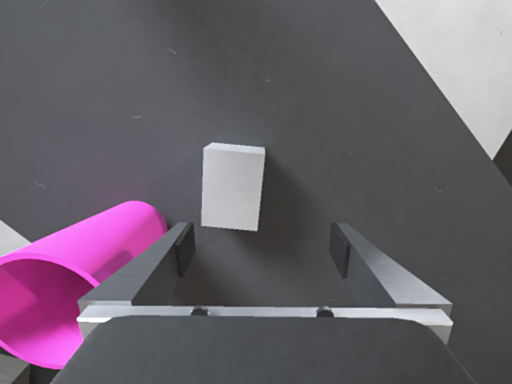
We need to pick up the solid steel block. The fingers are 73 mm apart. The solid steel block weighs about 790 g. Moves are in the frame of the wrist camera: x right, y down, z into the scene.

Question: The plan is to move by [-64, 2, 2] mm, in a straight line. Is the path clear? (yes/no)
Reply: no

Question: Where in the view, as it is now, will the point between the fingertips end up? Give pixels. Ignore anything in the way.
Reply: [145, 240]

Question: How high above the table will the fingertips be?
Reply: 99 mm

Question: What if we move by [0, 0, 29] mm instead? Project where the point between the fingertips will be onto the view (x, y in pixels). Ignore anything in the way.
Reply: [260, 229]

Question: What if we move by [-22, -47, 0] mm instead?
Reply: [221, 150]

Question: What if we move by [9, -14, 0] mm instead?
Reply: [279, 210]

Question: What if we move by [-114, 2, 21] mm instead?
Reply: [78, 234]

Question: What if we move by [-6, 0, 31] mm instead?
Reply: [251, 228]

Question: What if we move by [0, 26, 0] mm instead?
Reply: [261, 284]

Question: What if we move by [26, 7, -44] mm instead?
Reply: [335, 275]

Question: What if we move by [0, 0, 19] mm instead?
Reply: [261, 231]
